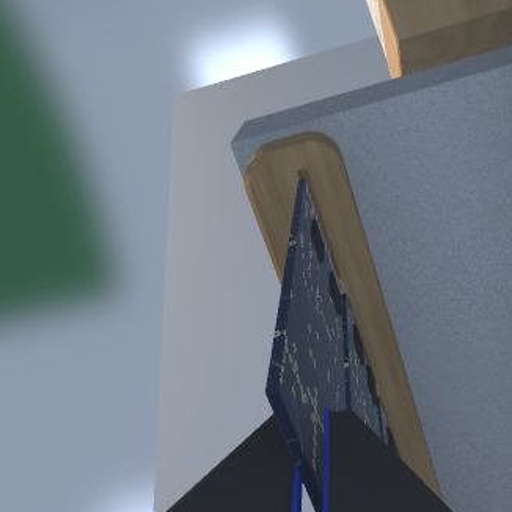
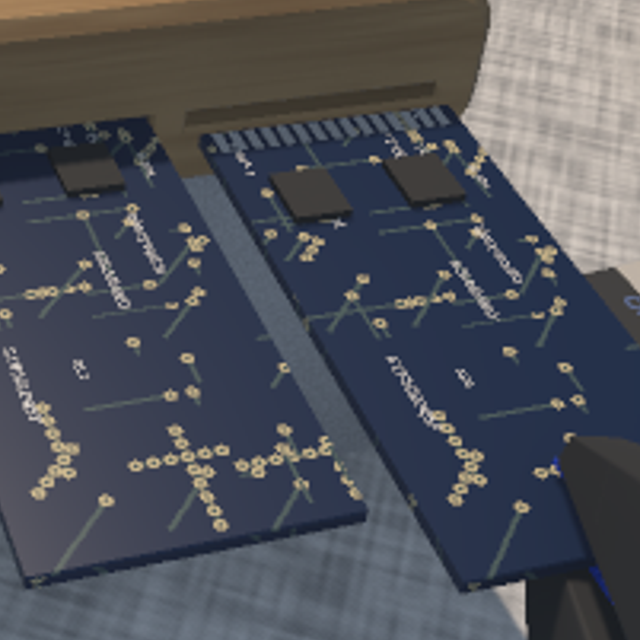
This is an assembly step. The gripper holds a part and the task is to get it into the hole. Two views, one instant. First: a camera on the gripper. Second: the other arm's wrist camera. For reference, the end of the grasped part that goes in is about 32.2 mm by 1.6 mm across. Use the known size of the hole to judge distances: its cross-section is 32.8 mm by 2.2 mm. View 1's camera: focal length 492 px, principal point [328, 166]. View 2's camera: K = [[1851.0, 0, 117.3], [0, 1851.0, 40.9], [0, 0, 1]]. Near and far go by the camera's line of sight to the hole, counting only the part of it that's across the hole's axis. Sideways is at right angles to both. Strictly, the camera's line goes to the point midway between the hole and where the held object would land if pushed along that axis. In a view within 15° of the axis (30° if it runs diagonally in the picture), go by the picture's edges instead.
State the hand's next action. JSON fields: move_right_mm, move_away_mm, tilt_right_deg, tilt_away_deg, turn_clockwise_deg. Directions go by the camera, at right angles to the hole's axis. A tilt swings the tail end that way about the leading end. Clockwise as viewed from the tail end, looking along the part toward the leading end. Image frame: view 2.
{"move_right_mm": 0.2, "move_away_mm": 0.1, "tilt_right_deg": 0, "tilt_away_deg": 0, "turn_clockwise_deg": 0}

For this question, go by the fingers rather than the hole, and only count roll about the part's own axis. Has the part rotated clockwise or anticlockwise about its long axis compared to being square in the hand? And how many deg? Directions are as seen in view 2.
15 deg anticlockwise

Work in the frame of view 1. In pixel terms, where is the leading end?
[320, 235]

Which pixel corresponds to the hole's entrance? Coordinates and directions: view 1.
[320, 228]

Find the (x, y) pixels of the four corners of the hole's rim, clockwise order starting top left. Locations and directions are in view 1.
[297, 172], [306, 169], [341, 280], [333, 282]

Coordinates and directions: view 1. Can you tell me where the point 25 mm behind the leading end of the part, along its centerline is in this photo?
[318, 292]

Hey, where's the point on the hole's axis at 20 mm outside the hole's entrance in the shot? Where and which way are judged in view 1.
[318, 269]

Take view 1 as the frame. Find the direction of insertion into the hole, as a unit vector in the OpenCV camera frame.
[0.00, -0.33, 0.94]

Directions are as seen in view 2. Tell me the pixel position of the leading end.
[325, 124]

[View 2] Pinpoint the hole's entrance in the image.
[314, 106]

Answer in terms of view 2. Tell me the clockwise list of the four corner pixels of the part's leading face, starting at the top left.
[199, 133], [448, 103], [445, 114], [197, 145]

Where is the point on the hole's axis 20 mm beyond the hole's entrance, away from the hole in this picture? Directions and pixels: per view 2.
[385, 207]

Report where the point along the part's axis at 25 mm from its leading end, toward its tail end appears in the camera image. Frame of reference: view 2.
[417, 257]

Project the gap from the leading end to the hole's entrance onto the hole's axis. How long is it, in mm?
3.7 mm

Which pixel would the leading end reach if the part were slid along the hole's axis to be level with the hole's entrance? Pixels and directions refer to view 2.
[313, 106]

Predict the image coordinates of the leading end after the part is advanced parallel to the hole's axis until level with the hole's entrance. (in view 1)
[320, 229]

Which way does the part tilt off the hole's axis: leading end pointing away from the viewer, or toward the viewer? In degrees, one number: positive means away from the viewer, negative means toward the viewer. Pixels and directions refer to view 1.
0
